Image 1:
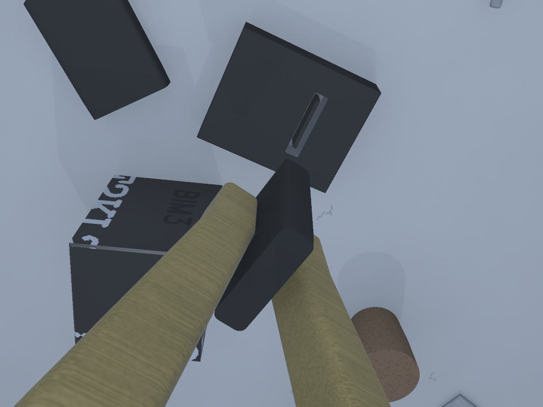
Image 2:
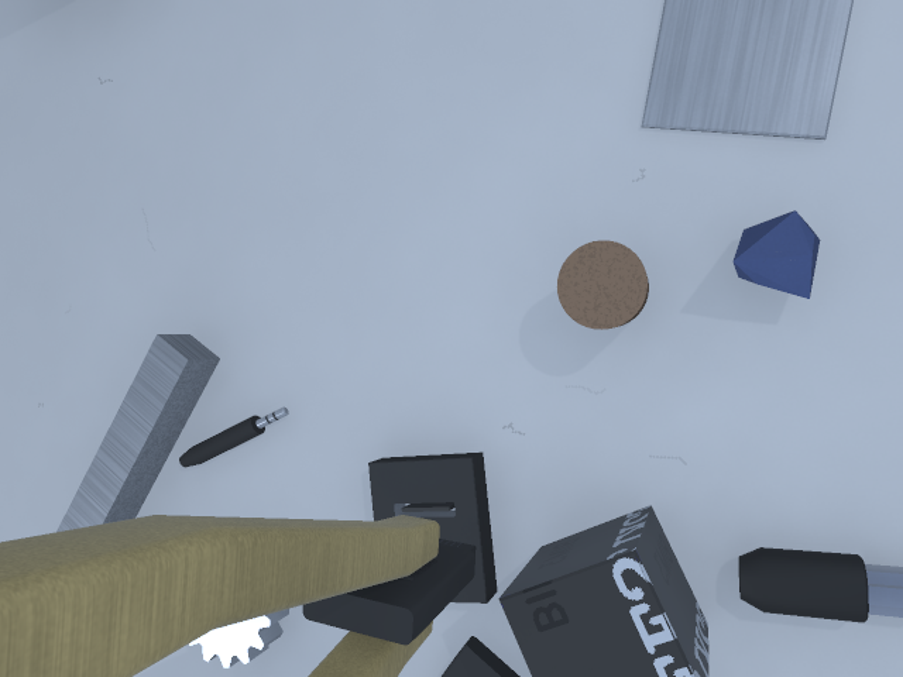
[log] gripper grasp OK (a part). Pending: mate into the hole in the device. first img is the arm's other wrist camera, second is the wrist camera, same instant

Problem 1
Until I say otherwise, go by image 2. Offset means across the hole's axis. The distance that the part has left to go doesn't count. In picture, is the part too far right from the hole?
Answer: Yes

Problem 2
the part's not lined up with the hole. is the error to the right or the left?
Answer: to the right

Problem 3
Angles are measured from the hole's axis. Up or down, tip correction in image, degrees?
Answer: Down 1.6°

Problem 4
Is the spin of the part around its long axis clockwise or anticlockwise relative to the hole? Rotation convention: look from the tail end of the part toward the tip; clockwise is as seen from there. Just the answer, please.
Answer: clockwise

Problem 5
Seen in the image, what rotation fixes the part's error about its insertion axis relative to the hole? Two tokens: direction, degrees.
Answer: anticlockwise 10.6

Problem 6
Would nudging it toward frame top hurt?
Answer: No
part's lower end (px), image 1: (270,190)
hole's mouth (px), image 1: (306,125)
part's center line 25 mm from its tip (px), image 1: (267,228)
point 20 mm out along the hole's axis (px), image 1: (308,147)
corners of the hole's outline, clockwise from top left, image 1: (315,92), (328,98), (297,157), (284,151)
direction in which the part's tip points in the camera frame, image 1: [0.03, -0.41, 0.91]
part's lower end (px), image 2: (440,546)
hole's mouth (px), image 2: (424,510)
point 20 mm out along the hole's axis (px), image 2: (398,525)
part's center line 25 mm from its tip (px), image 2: (404,575)
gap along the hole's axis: 25 mm
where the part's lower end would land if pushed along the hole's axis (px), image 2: (468,524)
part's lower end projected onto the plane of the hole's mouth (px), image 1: (271,159)
